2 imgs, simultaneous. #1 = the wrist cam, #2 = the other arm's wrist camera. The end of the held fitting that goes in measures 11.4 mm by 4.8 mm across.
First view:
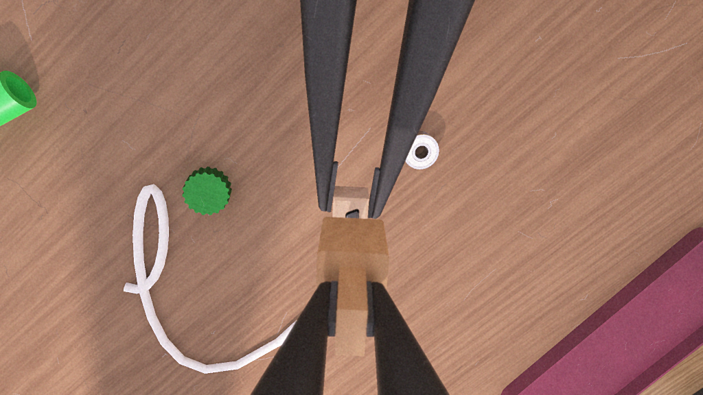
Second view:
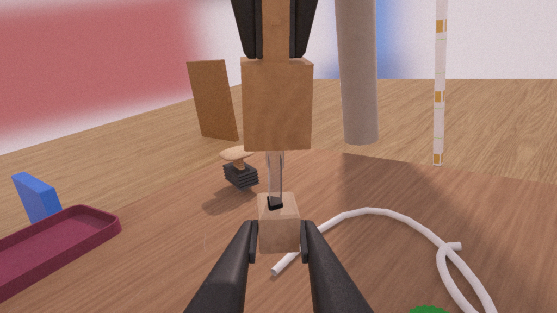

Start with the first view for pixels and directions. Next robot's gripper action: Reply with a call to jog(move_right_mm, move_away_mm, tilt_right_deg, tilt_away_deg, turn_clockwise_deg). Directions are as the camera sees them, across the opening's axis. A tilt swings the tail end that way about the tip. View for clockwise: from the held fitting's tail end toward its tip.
jog(0.0, 0.2, 0, 0, 0)
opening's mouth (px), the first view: (351, 221)
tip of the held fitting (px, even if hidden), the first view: (351, 222)
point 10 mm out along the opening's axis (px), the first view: (351, 230)
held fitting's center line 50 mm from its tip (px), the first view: (351, 279)
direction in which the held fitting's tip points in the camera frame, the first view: [0.00, -0.34, 0.94]
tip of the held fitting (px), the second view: (275, 199)
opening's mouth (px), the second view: (275, 202)
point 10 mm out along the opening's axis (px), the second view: (275, 180)
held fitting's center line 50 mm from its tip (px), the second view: (274, 75)
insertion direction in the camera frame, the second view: [0.00, 0.93, 0.36]
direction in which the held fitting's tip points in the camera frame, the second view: [0.00, 0.93, 0.36]
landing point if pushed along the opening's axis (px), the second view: (275, 203)
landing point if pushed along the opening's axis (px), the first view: (351, 221)
